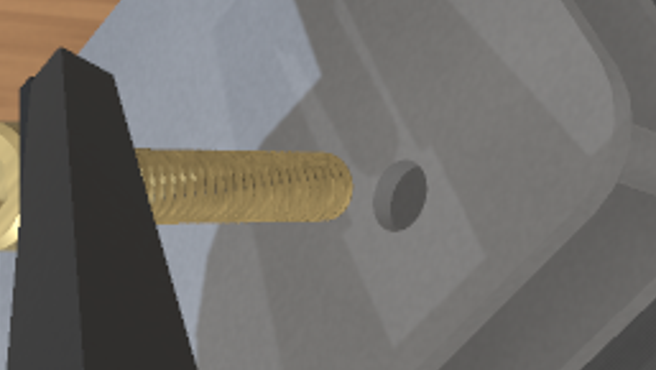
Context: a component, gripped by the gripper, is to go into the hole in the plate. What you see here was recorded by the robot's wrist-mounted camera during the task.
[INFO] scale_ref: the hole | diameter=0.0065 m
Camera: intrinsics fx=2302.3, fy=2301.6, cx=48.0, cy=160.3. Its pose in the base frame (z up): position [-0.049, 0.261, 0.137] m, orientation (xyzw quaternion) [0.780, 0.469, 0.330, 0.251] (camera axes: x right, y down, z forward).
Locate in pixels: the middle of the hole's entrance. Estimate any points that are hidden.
(399, 195)

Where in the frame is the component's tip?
(325, 186)

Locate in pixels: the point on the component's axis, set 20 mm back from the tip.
(181, 186)

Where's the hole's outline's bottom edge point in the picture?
(388, 230)

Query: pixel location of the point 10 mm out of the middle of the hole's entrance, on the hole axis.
(318, 170)

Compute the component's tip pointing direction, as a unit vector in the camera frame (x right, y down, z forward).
[0.65, 0.01, 0.76]

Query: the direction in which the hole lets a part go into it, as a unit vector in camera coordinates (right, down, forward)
[0.79, 0.23, 0.58]

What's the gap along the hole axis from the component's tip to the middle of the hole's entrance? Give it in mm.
10.8 mm

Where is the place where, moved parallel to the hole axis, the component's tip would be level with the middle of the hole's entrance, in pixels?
(414, 214)

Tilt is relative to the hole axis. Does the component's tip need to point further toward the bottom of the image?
Yes

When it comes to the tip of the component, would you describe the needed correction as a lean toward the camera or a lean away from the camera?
Toward

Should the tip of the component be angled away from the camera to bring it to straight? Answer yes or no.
no

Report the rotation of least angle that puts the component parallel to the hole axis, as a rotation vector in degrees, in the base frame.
[10, -15, 1]

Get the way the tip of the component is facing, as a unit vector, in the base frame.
[0.80, 0.52, -0.31]

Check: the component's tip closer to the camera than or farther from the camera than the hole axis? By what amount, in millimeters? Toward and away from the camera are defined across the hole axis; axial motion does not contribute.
2.5 mm closer

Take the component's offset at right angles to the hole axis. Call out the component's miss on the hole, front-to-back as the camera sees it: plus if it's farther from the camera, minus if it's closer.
-2.5 mm
